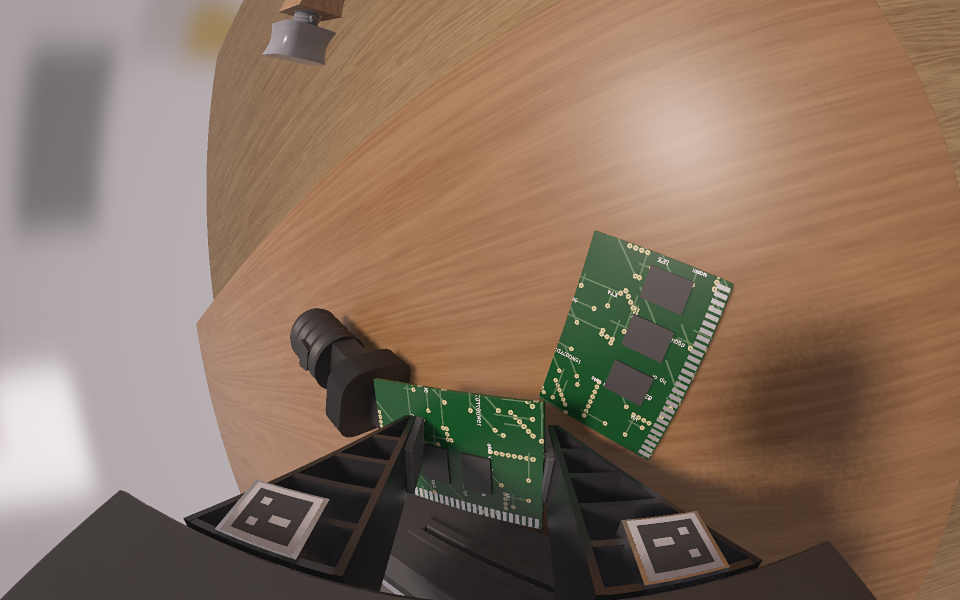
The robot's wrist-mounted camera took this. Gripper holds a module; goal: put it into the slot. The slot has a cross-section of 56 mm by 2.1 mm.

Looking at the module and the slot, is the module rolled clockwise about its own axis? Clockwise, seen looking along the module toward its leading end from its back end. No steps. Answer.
No
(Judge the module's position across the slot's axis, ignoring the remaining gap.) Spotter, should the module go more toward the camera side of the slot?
Yes
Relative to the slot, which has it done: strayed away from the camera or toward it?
away
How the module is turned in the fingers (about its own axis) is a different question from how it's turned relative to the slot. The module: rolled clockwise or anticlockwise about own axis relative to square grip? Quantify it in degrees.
Clockwise, 26 degrees
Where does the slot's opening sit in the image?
(483, 558)
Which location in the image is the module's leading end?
(458, 507)
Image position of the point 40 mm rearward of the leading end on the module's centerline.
(448, 393)
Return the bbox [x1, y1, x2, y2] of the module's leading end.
[391, 484, 541, 529]
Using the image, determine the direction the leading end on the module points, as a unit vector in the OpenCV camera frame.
[0.06, 0.99, 0.08]
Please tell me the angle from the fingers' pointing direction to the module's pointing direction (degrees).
97 degrees
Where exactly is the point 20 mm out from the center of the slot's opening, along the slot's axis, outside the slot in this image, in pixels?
(480, 515)
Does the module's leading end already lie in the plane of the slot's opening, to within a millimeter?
No
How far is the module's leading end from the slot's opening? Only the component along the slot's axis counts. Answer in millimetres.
19.9 mm
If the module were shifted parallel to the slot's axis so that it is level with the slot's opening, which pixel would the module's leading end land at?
(463, 550)
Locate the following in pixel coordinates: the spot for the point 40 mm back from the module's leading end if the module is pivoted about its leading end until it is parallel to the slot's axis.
(448, 393)
